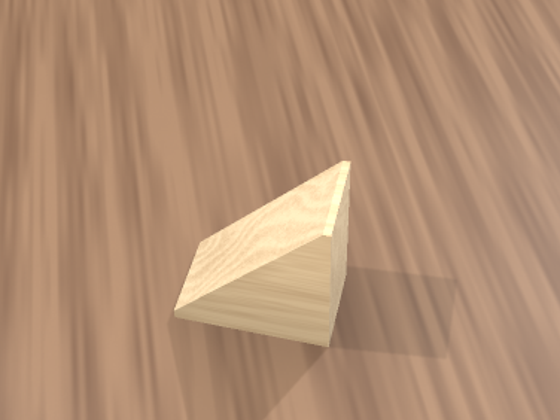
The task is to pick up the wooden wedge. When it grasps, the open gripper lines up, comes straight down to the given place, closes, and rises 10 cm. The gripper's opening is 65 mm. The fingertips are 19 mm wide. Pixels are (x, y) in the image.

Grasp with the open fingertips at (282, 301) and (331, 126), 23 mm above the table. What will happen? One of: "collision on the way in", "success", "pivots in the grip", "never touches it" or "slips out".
success
